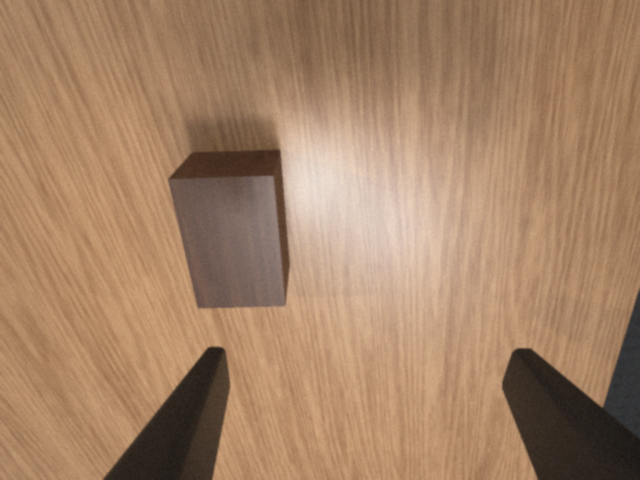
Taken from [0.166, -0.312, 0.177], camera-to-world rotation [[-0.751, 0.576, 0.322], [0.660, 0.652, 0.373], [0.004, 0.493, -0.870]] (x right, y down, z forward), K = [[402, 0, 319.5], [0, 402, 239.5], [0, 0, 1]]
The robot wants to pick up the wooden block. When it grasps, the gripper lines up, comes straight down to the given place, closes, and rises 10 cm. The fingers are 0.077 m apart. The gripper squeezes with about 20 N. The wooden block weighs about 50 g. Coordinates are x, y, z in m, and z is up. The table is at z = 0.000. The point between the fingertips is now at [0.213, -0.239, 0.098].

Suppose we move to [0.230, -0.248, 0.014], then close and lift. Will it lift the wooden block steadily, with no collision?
No
